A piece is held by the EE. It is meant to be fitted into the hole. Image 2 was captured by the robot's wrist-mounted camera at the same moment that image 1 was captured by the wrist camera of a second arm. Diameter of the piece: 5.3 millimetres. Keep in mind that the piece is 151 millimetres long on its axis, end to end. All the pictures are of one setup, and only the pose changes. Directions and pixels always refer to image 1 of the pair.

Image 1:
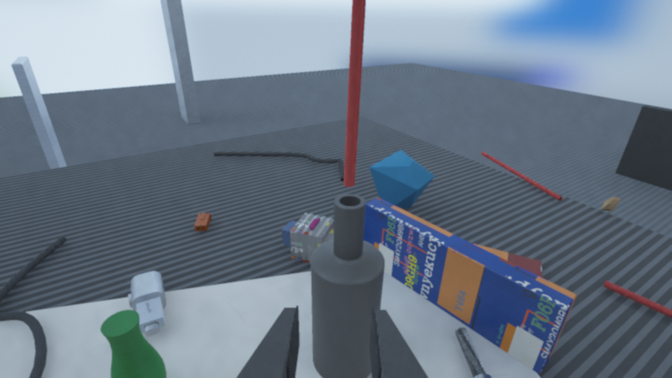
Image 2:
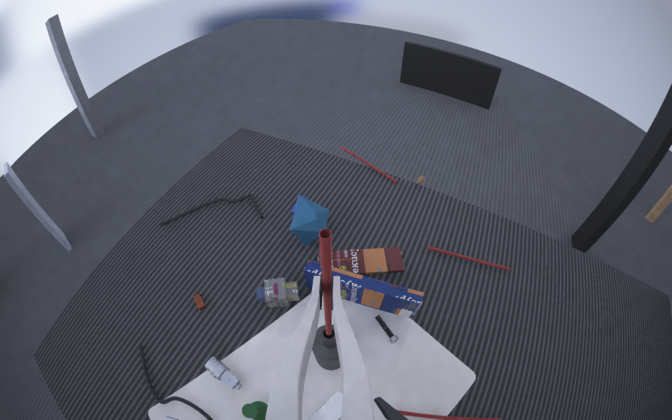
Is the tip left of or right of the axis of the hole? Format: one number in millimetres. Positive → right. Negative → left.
-0.7
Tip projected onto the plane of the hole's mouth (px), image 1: [348, 202]
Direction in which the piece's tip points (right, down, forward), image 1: [-0.03, 0.89, 0.46]

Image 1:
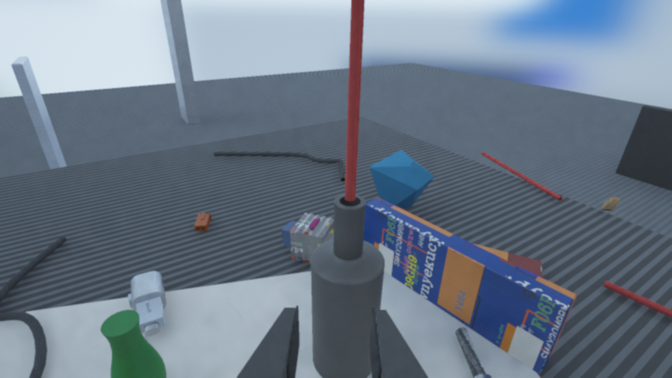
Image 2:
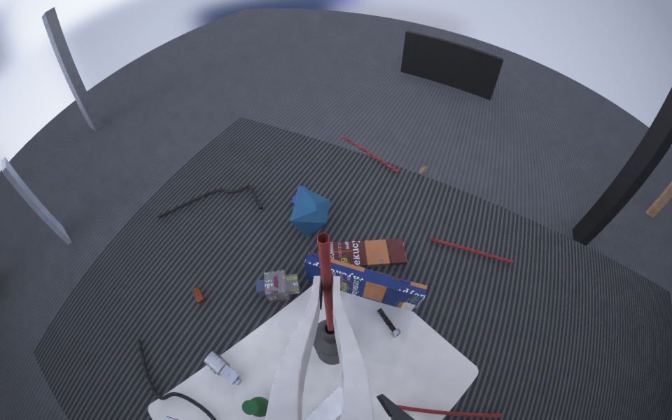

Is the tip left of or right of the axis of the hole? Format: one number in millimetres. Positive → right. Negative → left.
0.0
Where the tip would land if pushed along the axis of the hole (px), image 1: [350, 201]
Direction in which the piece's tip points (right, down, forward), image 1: [-0.02, 0.89, 0.45]
